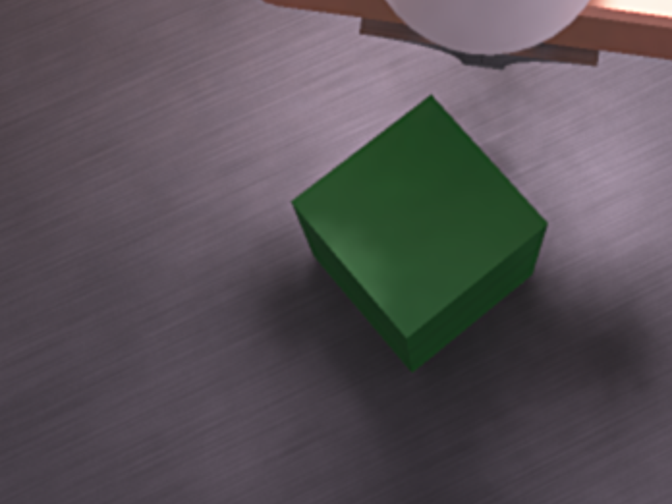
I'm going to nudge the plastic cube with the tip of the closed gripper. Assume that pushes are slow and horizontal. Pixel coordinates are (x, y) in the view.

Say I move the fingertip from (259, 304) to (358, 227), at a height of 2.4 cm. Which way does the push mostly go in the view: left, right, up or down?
right

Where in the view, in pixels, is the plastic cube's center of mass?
(421, 240)

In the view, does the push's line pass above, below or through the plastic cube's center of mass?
Above it

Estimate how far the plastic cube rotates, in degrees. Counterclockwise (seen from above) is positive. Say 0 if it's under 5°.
-15
